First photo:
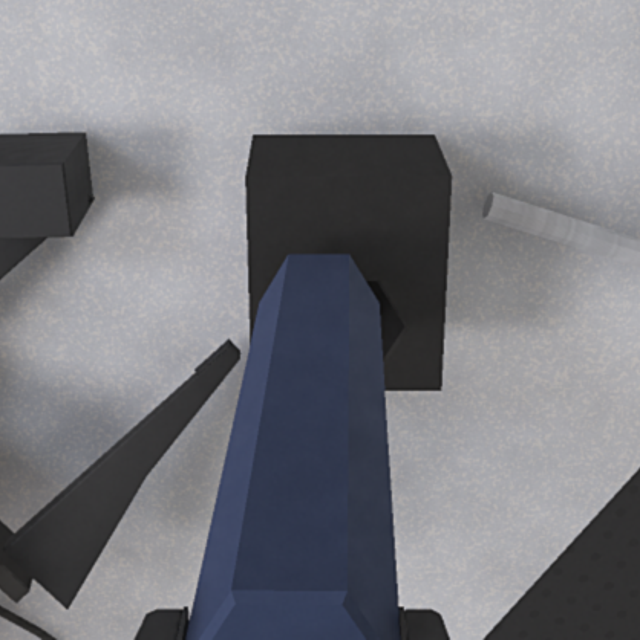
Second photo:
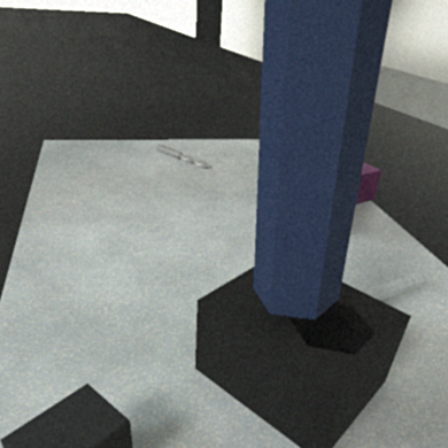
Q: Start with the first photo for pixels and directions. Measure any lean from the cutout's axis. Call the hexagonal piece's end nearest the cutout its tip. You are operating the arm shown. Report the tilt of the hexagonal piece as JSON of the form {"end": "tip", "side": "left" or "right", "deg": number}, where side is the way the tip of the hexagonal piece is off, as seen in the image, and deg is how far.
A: {"end": "tip", "side": "right", "deg": 2}
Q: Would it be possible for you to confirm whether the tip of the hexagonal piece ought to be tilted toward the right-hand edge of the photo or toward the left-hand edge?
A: It ought to be tilted toward the left-hand edge.
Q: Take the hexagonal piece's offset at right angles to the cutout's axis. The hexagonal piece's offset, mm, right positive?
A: -7 mm
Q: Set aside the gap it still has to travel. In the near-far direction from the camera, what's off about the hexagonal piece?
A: It's too near the camera.
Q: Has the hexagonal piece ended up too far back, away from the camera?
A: No
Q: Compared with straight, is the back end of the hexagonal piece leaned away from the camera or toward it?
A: Toward the camera
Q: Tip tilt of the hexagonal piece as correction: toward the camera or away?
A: As correction, the tip should be tilted 3° toward the camera.
